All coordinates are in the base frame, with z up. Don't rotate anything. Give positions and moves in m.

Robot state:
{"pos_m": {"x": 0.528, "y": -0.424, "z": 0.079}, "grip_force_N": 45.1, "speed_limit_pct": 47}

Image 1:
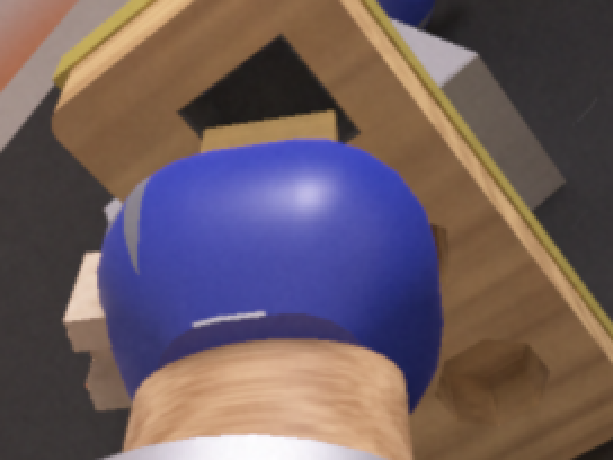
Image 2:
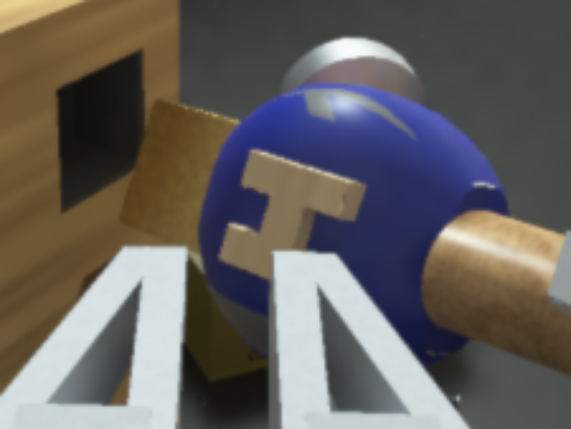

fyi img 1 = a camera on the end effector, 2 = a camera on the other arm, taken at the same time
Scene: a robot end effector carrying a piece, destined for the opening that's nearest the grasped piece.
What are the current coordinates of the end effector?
{"x": 0.528, "y": -0.424, "z": 0.079}
